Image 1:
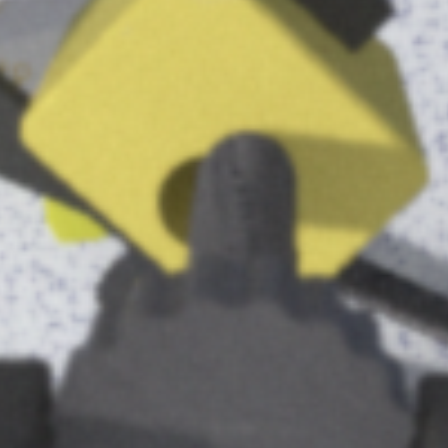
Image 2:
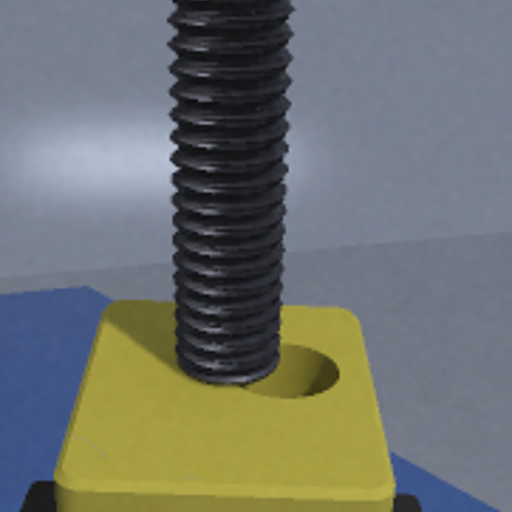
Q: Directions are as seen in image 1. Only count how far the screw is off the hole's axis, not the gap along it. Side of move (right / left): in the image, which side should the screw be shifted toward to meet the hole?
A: Left

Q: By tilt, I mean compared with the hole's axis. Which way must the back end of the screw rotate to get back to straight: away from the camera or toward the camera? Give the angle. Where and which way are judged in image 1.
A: Away from the camera, 2°

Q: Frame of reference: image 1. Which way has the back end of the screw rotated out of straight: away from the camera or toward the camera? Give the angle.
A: Toward the camera, 2°

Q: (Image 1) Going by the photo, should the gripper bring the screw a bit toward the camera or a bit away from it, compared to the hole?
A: A bit away from the camera, 4.2 mm.

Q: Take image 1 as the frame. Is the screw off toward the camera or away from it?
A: toward

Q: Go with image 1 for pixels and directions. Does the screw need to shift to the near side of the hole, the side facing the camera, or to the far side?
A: far
